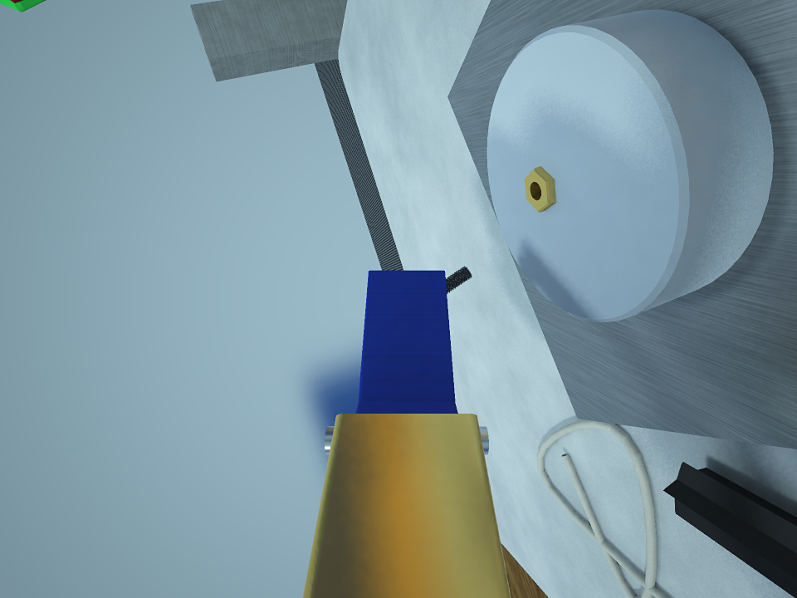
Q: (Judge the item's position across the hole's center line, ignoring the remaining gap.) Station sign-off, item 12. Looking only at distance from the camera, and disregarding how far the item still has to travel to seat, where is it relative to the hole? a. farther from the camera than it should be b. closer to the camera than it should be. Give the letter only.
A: a

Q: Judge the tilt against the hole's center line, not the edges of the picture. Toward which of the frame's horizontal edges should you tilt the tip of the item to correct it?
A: Toward the bottom edge

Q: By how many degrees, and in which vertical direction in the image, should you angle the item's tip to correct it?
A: 15° down

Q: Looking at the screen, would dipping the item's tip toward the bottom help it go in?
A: Yes

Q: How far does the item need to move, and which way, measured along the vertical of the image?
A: 14.1 mm toward the top

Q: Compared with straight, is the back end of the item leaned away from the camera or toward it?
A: Away from the camera
